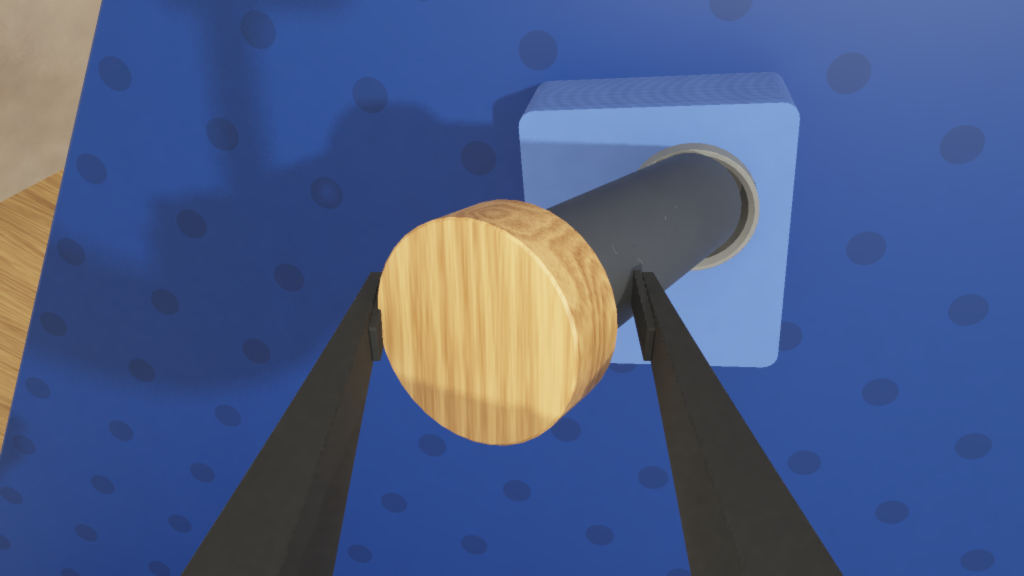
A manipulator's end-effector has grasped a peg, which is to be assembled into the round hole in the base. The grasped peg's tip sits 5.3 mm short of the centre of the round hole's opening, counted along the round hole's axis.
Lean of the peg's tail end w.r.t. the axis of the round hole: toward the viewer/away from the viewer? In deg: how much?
Toward, 13°
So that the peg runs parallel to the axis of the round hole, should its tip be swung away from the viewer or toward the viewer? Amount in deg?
Toward, 13°
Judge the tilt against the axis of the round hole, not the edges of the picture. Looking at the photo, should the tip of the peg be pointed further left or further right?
It should be pointed further left.
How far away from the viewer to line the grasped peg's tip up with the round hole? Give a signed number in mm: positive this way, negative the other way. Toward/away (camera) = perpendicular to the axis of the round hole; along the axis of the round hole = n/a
5.6
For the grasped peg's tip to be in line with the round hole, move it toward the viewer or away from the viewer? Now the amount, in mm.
Away, 5.6 mm
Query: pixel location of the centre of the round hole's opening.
(691, 213)
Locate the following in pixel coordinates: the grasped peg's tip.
(691, 203)
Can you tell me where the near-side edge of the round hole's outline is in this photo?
(687, 160)
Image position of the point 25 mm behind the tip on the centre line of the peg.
(662, 220)
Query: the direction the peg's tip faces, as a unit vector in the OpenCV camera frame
[0.51, -0.28, 0.81]
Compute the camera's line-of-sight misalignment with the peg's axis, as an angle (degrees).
22°
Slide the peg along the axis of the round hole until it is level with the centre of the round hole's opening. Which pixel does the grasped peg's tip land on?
(691, 196)
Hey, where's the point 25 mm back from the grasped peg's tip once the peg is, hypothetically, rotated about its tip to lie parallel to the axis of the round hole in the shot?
(694, 238)
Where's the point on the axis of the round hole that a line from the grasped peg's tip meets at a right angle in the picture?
(691, 220)
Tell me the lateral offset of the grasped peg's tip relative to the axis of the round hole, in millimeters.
5.6 mm
